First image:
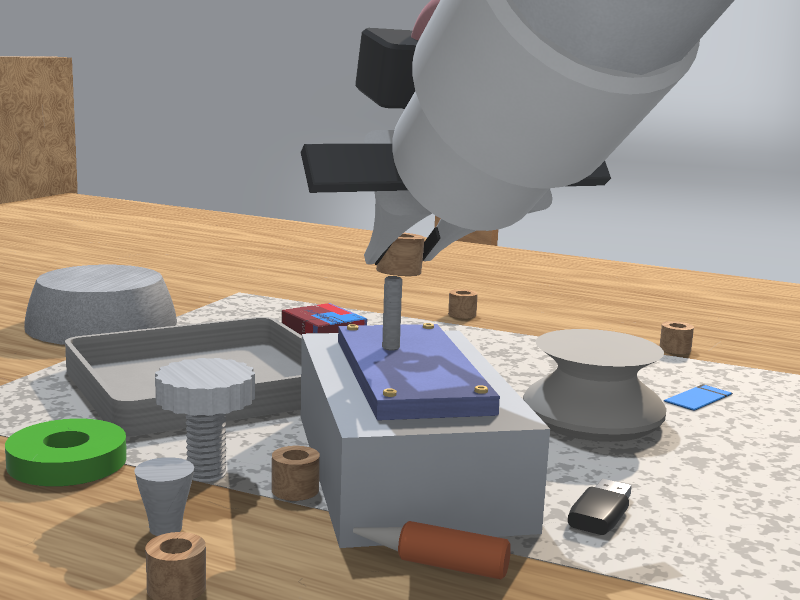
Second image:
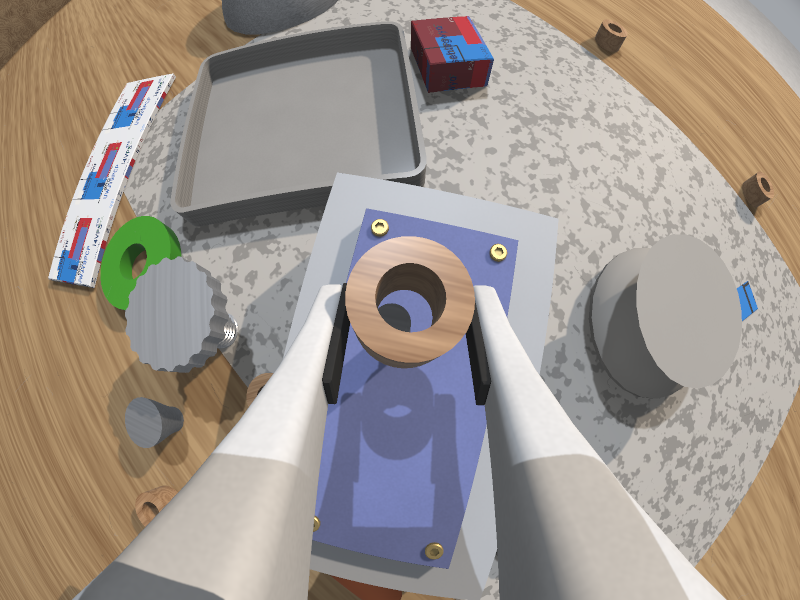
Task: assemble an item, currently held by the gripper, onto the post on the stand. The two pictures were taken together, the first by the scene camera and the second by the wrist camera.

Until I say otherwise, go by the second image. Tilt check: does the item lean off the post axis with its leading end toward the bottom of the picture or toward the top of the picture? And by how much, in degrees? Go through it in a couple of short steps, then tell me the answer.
Leading end at (404, 317)
10 mm back along its center line: (408, 304)
If it were straight, that would be at (404, 306)
The difference has a component of 1.4 px toward the top of the picture
At about 6.42 px/mm, that's 1.4 / 6.42 = 0.2 mm
Its rear end leans asin(0.2 / 10) = 1° that way, so its leading end points toward the bottom of the picture
Answer: Down, 1 deg
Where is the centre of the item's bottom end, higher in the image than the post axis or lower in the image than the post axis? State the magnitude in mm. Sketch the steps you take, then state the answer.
Leading end at (404, 317), post at (391, 321)
Gap along the axis ≈ 2.0 mm
Pushed straight on, it lands at (404, 318)
Its miss has a component of 3.0 px toward the top of the picture
Scale that way ≈ 5.37 px/mm
Offset = 3.0 / 5.37 = 0.6 mm
Answer: Higher, 0.6 mm
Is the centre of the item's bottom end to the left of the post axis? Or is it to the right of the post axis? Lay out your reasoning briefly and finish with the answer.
Leading end at (404, 317), post at (391, 321)
Gap along the axis ≈ 2.0 mm
Pushed straight on, it lands at (404, 318)
Its miss has a component of 13.4 px to the right
Scale that way ≈ 5.44 px/mm
Offset = 13.4 / 5.44 = 2.5 mm
Answer: Right
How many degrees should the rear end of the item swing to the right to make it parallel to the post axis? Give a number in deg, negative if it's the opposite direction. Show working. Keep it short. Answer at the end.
Leading end at (404, 317)
10 mm back along its center line: (408, 304)
If it were straight, that would be at (404, 306)
The difference has a component of 4.3 px to the right
At about 6.55 px/mm, that's 4.3 / 6.55 = 0.7 mm
Its rear end leans asin(0.7 / 10) = 4° that way, so its leading end points to the left
Answer: -4
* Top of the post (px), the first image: (393, 277)
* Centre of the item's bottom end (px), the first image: (398, 271)
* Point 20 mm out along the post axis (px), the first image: (395, 228)
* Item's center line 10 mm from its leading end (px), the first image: (400, 247)
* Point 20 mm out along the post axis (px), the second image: (385, 298)
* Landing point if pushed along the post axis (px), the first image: (398, 276)
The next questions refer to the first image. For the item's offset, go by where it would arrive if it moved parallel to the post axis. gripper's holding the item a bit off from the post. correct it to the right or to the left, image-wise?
to the left
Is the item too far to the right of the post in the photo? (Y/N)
Y
